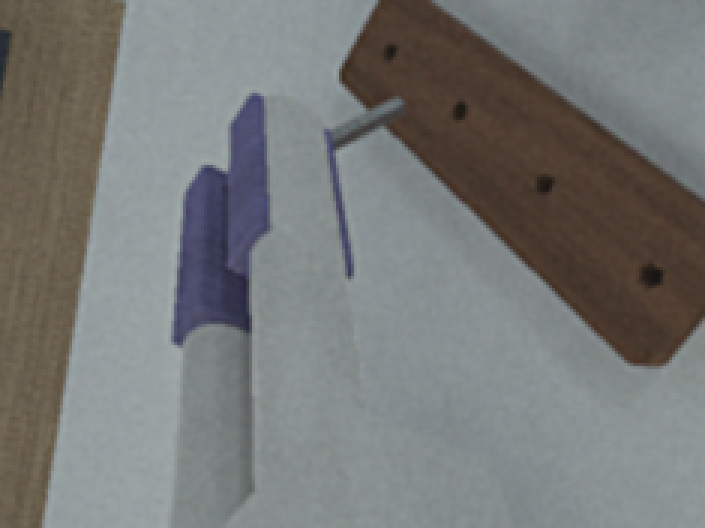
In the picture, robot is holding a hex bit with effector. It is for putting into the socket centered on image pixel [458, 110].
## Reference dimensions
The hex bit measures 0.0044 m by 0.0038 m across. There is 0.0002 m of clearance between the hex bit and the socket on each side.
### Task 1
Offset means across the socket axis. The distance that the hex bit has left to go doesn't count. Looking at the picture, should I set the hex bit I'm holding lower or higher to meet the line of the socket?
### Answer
higher
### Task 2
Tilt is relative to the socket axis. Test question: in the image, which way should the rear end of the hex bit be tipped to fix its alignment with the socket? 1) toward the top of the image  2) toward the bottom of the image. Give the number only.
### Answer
1
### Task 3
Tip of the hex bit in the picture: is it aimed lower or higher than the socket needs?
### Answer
higher
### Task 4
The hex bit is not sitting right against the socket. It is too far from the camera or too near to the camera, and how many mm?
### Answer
Too near to the camera, by 10.3 mm.
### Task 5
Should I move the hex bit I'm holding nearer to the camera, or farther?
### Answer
I should move it farther.
